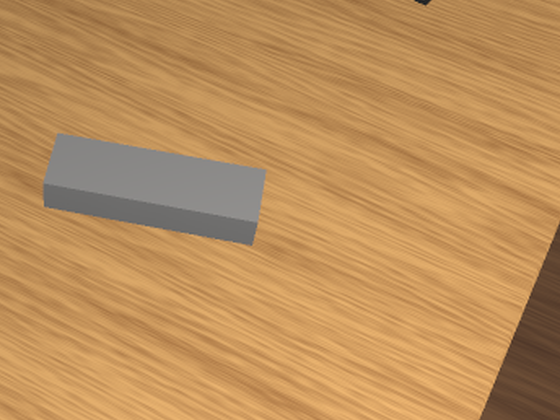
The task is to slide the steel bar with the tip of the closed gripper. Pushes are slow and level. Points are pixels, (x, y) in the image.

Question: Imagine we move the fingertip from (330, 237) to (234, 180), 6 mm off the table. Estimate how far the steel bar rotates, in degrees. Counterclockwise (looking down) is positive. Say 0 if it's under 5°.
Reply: 9
